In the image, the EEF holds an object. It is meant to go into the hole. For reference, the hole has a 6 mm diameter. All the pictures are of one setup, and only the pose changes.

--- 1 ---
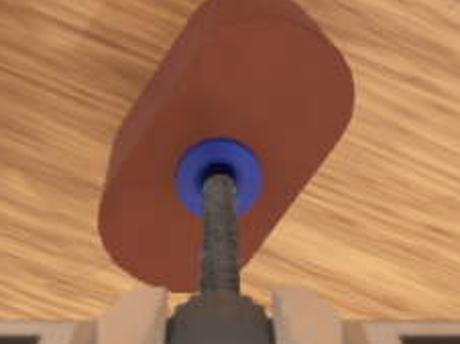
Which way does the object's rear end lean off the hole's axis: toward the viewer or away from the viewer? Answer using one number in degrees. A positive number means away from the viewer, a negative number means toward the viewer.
+2
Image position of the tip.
(219, 188)
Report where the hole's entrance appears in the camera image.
(219, 181)
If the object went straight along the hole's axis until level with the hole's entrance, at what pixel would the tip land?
(217, 173)

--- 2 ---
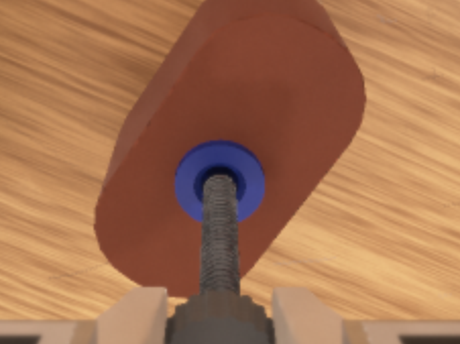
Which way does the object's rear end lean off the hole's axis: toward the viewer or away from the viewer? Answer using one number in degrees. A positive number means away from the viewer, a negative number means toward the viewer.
0
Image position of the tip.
(219, 188)
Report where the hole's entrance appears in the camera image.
(219, 186)
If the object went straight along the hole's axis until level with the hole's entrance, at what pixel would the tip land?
(219, 187)

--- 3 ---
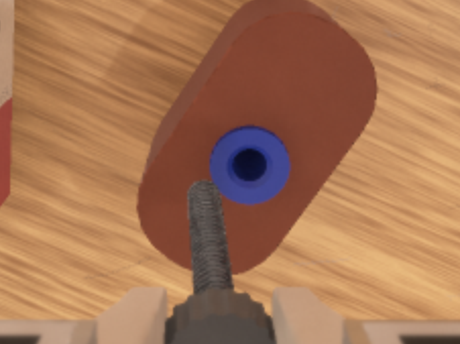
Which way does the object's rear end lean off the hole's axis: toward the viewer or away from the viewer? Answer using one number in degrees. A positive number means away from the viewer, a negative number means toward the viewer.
+5
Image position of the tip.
(203, 193)
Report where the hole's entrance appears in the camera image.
(249, 167)
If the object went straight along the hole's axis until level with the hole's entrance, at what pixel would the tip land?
(205, 161)

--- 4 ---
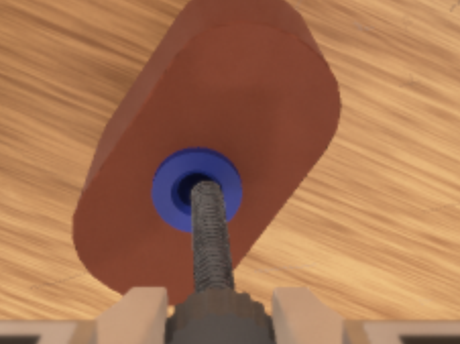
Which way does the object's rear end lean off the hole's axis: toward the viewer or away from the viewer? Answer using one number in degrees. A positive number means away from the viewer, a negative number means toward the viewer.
-1
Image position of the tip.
(207, 194)
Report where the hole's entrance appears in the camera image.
(196, 193)
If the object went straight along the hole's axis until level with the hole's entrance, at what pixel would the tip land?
(207, 193)

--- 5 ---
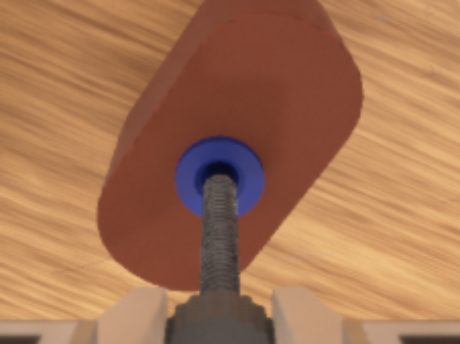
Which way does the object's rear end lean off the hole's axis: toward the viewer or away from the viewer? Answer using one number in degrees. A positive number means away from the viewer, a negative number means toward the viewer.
0
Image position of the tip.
(219, 188)
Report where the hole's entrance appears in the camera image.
(219, 181)
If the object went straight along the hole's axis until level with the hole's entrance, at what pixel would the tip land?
(219, 181)

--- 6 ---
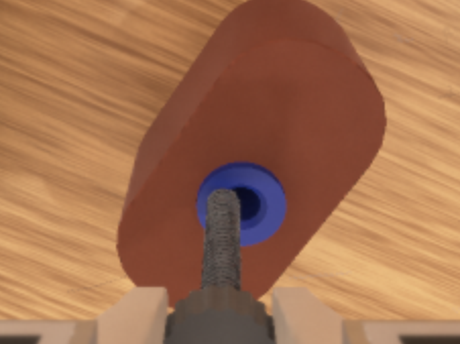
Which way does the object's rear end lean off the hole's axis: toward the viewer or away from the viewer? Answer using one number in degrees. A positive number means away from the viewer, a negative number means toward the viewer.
-5
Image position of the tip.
(223, 202)
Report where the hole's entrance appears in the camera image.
(241, 207)
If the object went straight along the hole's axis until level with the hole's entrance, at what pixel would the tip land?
(223, 201)

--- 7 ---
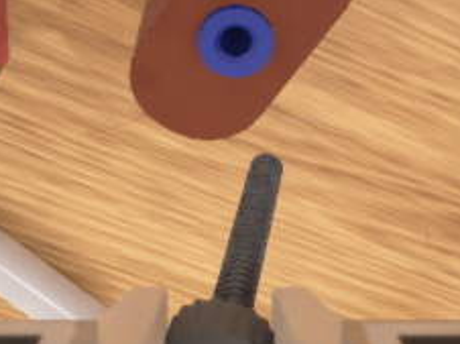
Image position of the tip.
(267, 166)
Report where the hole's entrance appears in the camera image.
(235, 44)
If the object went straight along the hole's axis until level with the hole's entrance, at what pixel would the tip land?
(257, 76)

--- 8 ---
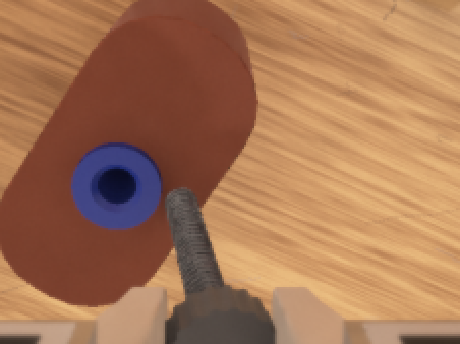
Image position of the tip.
(180, 201)
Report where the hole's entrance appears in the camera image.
(116, 188)
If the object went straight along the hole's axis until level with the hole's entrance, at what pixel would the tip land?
(181, 197)
